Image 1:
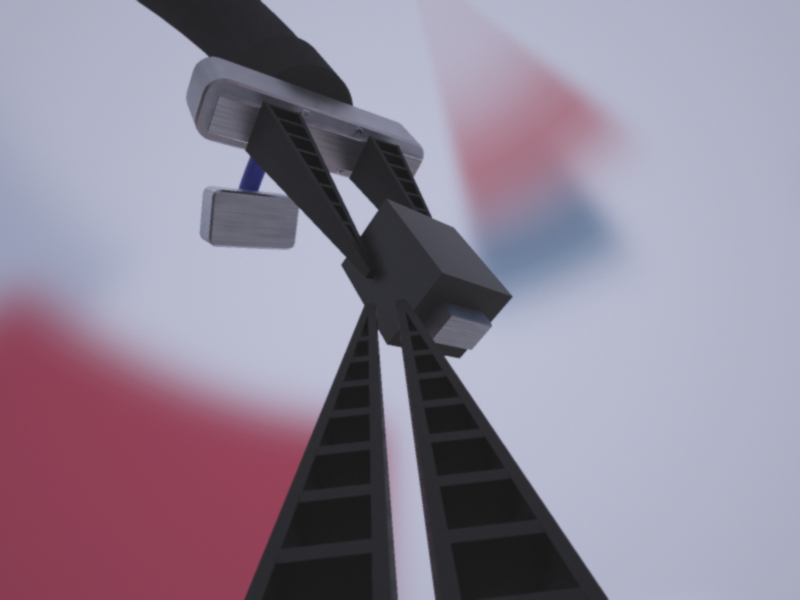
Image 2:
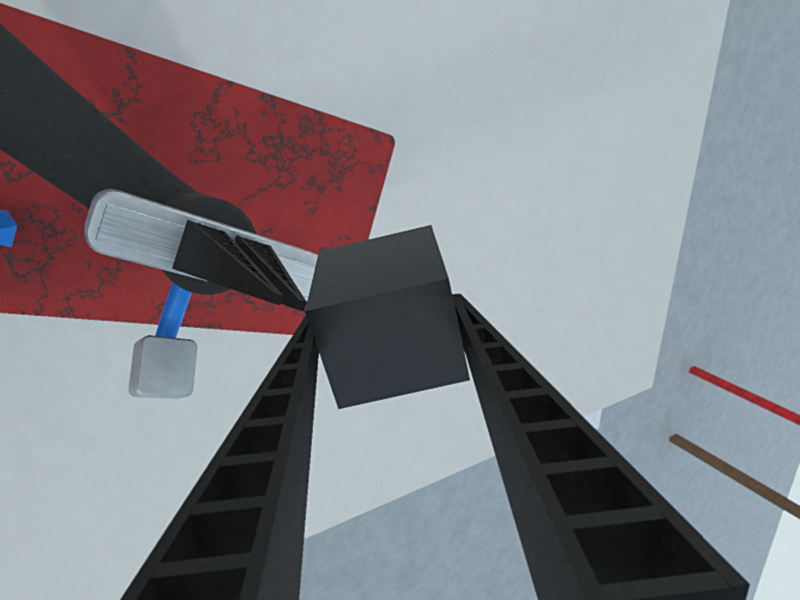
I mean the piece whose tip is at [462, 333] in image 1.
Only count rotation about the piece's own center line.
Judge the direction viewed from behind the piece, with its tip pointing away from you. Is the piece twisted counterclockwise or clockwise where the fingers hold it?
counterclockwise
